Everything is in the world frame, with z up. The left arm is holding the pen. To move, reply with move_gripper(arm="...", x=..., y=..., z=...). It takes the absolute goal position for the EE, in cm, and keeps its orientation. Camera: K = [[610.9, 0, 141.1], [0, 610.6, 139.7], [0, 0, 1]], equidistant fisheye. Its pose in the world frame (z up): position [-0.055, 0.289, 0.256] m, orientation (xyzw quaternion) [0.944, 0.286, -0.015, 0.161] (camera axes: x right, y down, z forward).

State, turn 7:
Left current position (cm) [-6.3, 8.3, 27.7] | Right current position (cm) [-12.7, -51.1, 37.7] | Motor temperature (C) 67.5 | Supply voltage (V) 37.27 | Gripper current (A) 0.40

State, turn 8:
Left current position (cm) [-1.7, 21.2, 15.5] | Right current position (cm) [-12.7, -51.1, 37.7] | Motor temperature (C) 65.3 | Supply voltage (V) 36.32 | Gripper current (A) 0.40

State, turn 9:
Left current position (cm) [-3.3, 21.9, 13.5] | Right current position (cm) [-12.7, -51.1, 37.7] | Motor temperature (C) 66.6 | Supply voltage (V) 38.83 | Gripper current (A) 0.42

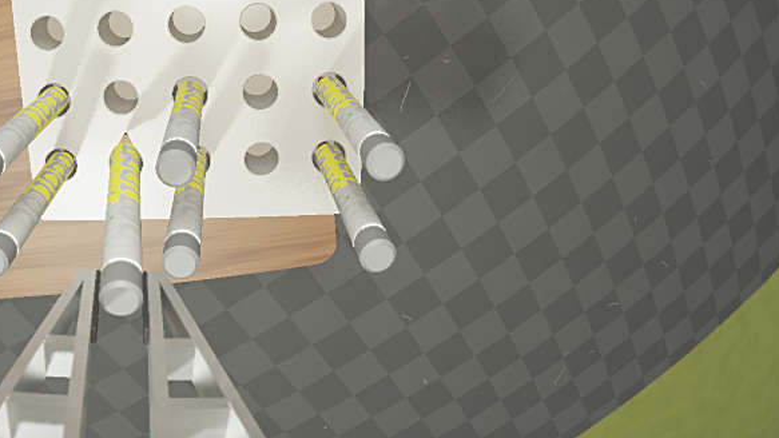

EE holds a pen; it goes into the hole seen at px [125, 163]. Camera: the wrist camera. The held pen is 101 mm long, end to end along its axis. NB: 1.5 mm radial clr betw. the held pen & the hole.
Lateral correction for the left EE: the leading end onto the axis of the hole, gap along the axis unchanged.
move_gripper(arm="left", x=-2.7, y=20.9, z=13.5)
